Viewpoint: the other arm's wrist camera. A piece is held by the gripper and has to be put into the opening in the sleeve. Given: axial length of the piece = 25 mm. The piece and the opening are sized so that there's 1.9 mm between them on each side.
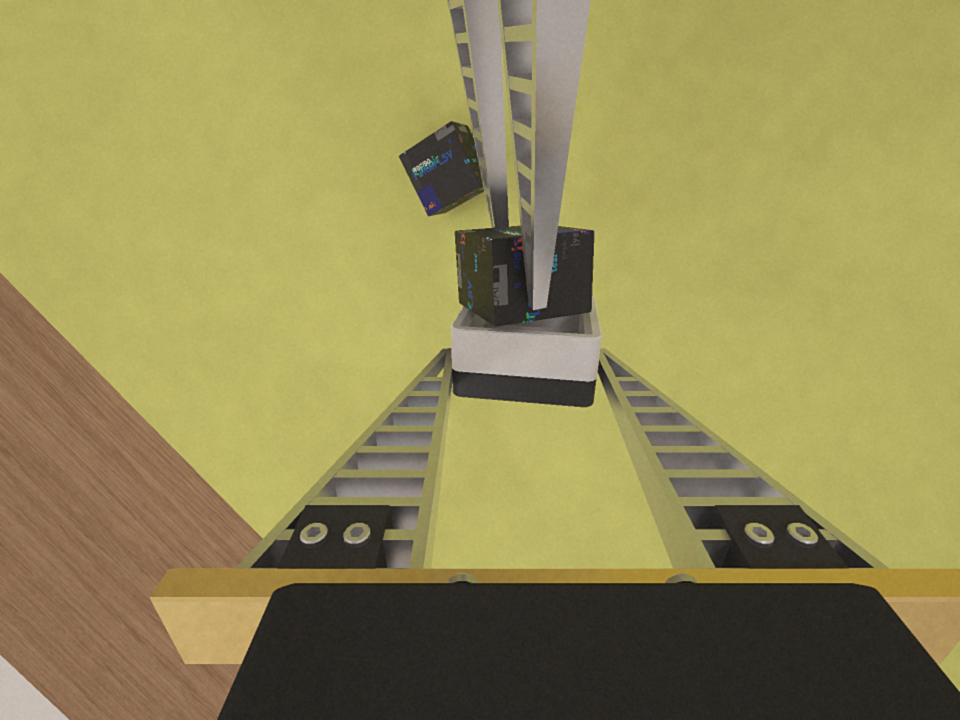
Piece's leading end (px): [521, 307]
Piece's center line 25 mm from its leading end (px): [520, 230]
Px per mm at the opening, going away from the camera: 0.9
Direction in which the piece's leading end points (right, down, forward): [0.04, 0.94, 0.34]
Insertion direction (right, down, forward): [-0.01, 0.91, 0.42]
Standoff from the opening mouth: 1.9 mm
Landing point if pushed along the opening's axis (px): [521, 313]
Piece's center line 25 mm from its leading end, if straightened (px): [524, 231]
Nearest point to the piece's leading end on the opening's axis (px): [529, 303]
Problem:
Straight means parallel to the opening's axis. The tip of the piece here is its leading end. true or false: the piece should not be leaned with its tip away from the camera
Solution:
false
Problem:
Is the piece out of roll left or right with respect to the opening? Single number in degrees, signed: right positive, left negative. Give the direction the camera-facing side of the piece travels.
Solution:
+30
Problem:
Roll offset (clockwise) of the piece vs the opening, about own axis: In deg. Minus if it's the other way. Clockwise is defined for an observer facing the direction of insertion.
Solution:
-30
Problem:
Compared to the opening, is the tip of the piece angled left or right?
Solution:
Right.
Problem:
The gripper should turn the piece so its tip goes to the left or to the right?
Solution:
So the tip goes to the left.
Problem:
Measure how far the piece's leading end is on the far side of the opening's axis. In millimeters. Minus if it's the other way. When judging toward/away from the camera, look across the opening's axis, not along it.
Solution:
-4.7
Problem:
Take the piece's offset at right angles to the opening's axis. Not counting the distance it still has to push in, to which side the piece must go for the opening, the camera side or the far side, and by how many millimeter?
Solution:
To the far side, 4.7 mm.
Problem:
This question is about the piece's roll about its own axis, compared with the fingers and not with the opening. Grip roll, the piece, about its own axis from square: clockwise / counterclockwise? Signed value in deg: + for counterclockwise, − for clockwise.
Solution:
+9
